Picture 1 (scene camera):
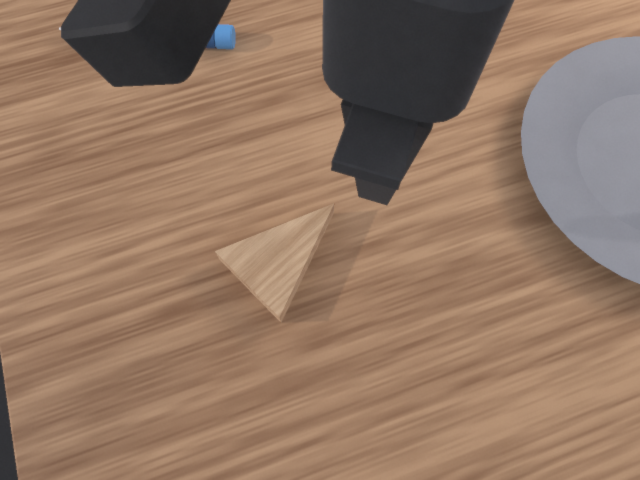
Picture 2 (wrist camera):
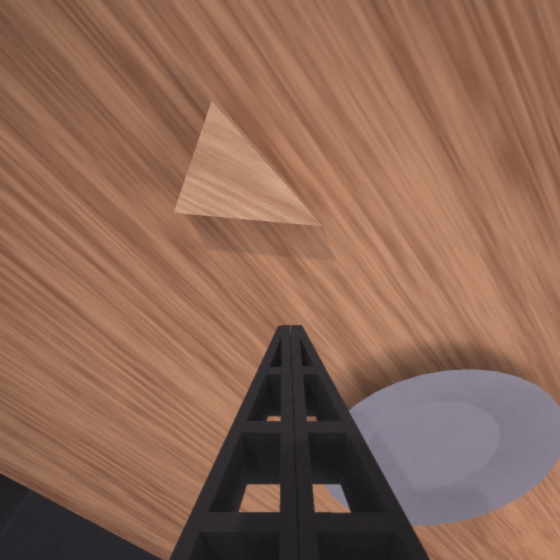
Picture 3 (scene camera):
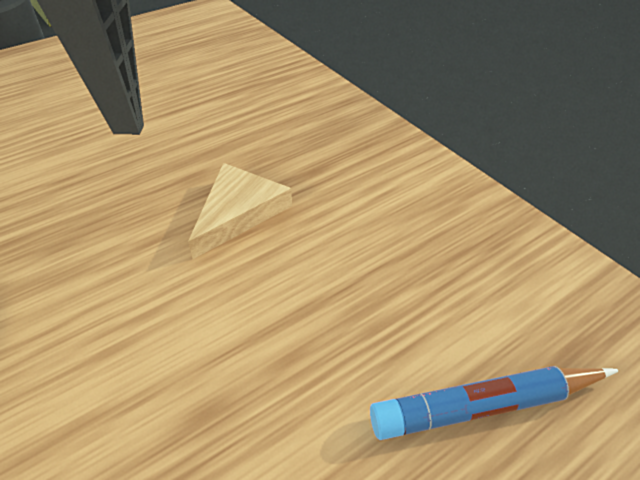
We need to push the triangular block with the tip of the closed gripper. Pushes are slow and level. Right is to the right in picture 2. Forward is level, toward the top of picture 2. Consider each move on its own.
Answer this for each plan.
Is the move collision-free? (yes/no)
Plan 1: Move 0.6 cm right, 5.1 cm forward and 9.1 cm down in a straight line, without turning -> no
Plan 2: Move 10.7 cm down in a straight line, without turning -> no
